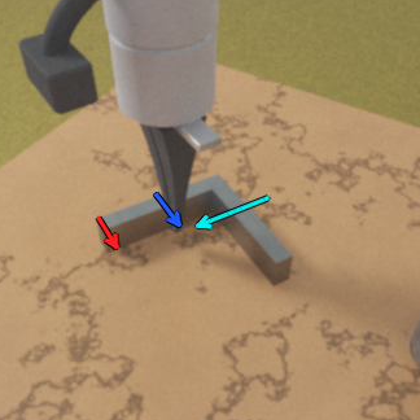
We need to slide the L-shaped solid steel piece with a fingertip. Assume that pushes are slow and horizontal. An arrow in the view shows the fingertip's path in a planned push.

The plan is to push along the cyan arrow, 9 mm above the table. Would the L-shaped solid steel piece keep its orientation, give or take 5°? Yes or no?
Yes

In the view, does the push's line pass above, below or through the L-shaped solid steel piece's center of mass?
Through it

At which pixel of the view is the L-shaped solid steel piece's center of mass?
[202, 221]

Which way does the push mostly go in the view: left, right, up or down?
left

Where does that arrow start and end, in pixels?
From [267, 198] to [198, 225]
